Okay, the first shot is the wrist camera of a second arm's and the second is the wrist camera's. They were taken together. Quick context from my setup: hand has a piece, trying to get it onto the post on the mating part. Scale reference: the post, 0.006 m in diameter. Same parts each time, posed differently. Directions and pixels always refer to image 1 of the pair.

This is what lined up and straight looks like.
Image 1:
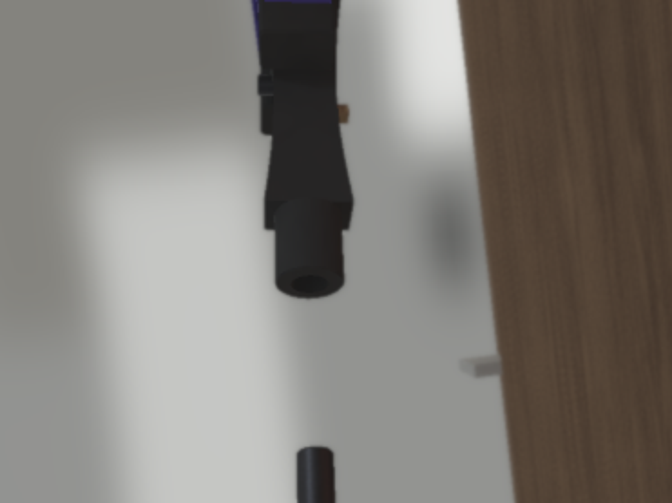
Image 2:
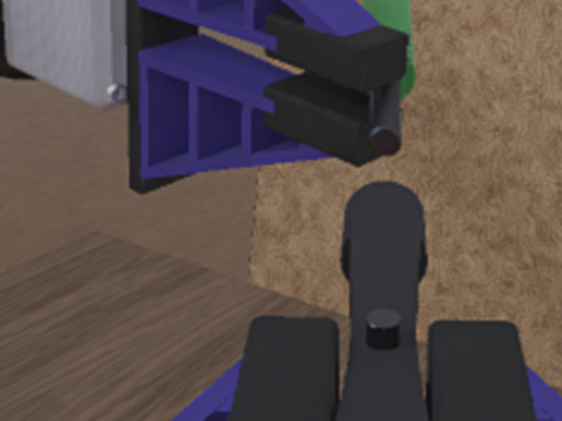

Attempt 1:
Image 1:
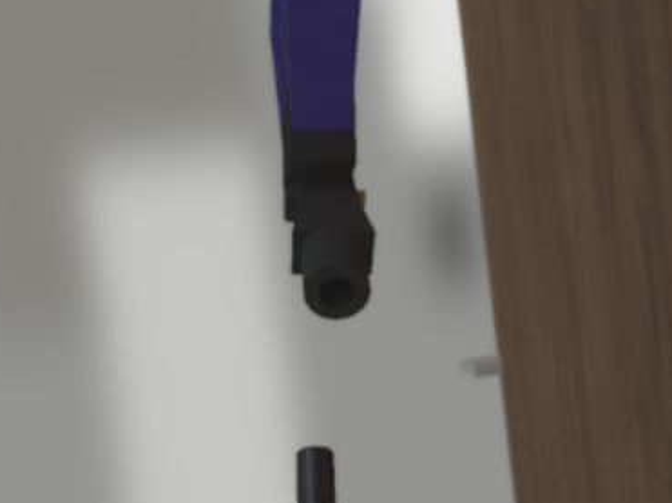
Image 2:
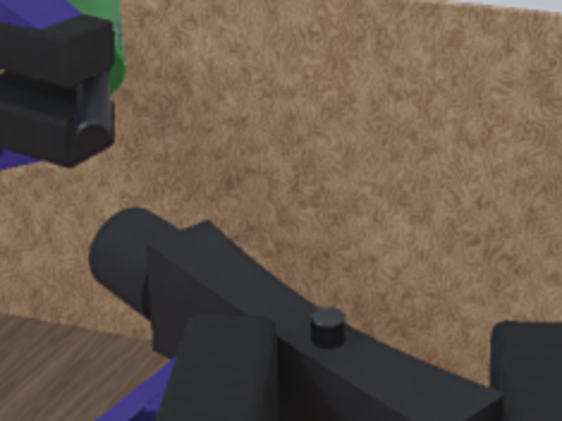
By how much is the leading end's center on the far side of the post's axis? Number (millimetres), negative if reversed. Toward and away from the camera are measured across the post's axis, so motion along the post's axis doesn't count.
+4.4
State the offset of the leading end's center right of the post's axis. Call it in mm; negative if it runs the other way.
+4.7
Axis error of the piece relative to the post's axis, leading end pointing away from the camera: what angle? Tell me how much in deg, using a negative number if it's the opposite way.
-29
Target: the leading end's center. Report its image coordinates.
[337, 293]
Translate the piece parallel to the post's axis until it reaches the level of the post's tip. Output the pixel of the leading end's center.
[344, 456]
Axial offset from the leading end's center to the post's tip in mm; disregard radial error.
29.5 mm

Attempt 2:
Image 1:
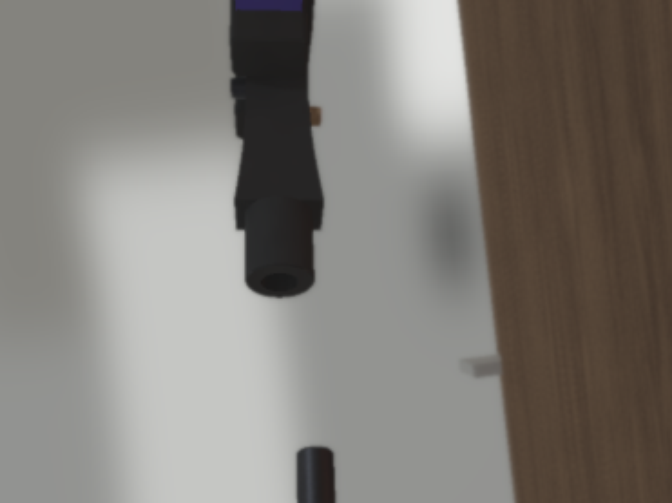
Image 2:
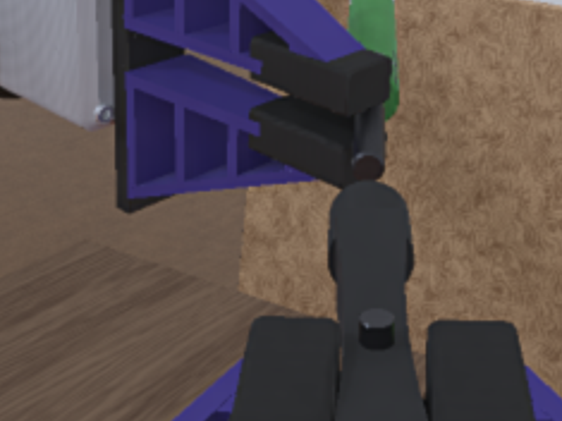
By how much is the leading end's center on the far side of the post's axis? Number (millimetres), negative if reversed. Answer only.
+0.1
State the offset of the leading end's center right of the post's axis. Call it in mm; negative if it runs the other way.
-5.1
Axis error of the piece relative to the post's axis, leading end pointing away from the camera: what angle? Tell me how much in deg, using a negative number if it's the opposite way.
-2
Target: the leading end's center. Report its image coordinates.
[280, 282]
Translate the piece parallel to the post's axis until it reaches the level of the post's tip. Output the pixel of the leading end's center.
[282, 451]
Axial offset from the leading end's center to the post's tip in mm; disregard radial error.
29.7 mm
